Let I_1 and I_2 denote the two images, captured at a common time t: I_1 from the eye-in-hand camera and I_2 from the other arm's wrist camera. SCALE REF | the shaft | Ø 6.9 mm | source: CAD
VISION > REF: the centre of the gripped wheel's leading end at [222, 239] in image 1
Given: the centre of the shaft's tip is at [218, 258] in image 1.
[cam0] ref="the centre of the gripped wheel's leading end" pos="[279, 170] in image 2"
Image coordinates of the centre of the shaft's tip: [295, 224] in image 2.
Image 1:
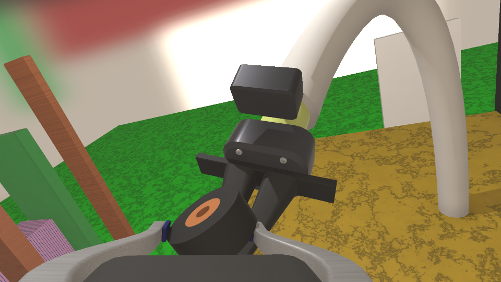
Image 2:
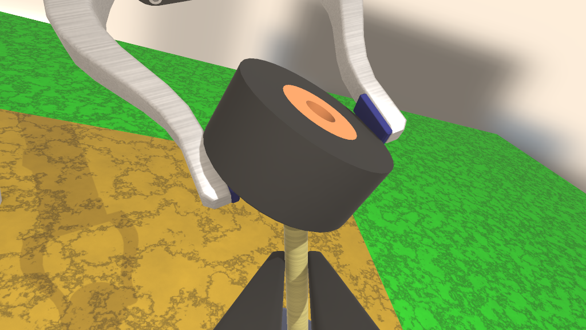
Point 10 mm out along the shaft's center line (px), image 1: [216, 247]
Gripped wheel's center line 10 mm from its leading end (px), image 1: [212, 225]
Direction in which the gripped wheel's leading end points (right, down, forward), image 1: [0.52, 0.83, 0.23]
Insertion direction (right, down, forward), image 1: [0.06, 0.81, 0.59]
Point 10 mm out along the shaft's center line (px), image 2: [295, 192]
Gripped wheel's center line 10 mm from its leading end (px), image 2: [300, 140]
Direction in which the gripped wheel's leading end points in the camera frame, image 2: [-0.53, 0.74, 0.42]
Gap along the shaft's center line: 1.73 cm
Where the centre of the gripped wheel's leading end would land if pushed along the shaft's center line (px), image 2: [281, 227]
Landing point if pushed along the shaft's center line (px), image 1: [226, 257]
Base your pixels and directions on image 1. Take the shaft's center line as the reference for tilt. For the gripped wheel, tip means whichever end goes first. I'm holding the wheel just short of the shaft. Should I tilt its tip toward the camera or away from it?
Away from the camera.
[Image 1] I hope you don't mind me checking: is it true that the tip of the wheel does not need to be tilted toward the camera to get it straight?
Yes
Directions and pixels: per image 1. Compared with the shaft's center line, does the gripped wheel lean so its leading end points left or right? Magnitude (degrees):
22 deg right
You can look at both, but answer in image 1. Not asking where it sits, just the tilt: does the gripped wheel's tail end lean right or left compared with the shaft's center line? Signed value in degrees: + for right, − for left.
-22
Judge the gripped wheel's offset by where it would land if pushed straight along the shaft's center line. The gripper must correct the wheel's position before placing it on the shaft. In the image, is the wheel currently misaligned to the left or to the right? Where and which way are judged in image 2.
To the left
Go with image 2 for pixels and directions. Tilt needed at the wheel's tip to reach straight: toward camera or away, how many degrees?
Toward, 9°
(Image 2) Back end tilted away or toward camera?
toward
